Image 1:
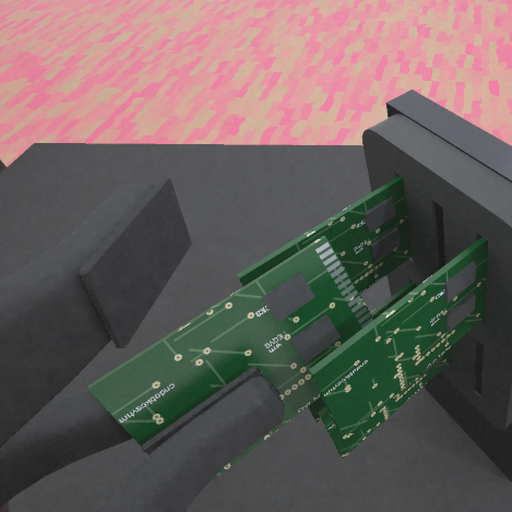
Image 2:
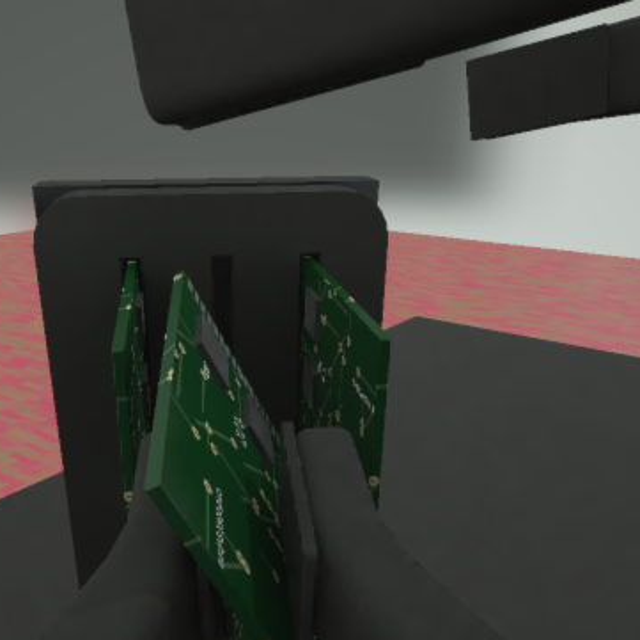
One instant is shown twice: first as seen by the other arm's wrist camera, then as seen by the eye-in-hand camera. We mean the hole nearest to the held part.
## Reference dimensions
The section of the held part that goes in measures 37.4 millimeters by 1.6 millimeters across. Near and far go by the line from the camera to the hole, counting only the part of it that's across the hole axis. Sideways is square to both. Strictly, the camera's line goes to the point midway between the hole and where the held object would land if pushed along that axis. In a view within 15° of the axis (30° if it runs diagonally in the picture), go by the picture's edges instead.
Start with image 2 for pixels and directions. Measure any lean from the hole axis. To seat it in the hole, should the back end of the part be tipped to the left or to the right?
right

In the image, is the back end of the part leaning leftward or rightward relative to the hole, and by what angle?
Leftward, 5°

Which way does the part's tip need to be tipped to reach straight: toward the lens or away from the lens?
Away from the lens, by 4°.

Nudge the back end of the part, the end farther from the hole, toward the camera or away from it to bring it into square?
Toward the camera

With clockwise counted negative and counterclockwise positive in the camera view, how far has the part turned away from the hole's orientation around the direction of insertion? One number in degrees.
+27°

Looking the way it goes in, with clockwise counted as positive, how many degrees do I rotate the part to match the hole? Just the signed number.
+27

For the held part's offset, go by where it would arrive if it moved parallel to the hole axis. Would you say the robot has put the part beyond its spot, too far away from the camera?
No

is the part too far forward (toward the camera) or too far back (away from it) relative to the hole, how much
too far forward, 6.9 mm

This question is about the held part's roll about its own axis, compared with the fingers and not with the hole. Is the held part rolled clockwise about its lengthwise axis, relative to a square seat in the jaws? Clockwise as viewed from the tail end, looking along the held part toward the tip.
no
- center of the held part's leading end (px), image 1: (358, 291)
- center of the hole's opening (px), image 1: (440, 249)
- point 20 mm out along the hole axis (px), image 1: (389, 287)
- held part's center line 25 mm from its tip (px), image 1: (274, 351)
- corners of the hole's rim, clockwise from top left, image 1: (433, 201), (441, 208), (445, 290), (438, 284)
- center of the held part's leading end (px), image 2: (236, 371)
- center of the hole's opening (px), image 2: (224, 356)
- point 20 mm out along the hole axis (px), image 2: (234, 391)
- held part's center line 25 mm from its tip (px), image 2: (242, 451)
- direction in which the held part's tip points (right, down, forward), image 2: [-0.05, -0.51, 0.86]
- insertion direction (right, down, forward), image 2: [-0.12, -0.43, 0.90]
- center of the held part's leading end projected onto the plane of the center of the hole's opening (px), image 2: (222, 322)
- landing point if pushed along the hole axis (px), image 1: (438, 234)
